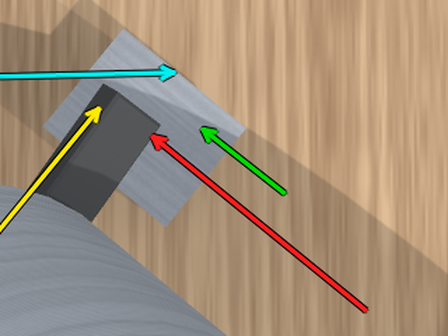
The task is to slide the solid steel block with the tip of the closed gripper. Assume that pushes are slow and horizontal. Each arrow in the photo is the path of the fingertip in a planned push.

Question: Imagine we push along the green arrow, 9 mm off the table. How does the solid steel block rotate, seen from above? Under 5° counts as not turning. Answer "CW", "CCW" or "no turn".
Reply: CCW

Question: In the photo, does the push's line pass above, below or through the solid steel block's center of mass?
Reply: Above it

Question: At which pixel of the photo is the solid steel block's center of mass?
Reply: [144, 131]

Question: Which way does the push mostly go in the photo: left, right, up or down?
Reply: left

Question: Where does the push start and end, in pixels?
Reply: From [284, 192] to [203, 129]
